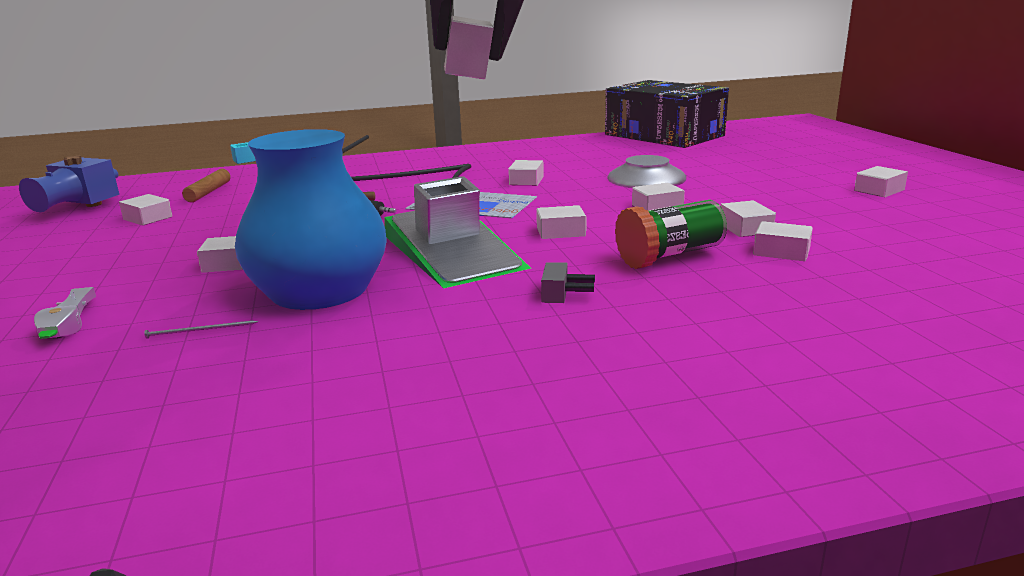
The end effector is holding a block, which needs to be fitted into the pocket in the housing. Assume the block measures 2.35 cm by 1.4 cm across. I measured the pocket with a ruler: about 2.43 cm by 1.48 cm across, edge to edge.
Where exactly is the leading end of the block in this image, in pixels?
(464, 73)
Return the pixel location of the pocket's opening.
(446, 187)
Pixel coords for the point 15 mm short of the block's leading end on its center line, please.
(468, 47)
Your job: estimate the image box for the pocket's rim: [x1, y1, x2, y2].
[423, 179, 469, 194]
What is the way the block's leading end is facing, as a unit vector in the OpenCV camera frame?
[-0.17, 0.86, 0.49]
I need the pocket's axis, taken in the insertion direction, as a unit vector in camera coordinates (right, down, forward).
[-0.03, 0.86, 0.51]
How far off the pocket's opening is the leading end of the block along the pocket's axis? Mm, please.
66 mm
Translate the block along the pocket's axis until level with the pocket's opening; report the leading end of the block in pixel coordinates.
(464, 180)
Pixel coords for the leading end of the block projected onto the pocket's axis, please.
(445, 78)
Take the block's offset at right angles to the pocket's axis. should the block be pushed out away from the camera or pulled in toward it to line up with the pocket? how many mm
pulled in toward the camera, 11 mm
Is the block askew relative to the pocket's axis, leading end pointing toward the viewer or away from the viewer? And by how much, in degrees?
0.4° toward
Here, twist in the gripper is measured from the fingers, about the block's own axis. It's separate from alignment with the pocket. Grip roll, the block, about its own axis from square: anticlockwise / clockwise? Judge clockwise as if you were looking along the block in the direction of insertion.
Anticlockwise
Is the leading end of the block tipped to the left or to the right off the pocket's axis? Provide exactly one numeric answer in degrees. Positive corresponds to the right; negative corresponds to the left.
-8.3
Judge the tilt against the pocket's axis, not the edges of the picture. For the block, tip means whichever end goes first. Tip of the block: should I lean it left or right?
Right.
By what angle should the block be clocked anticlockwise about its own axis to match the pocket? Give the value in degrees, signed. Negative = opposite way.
20.8
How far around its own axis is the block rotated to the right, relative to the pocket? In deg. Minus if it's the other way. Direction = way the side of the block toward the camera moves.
-20.8
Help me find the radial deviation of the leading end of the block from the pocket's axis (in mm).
16
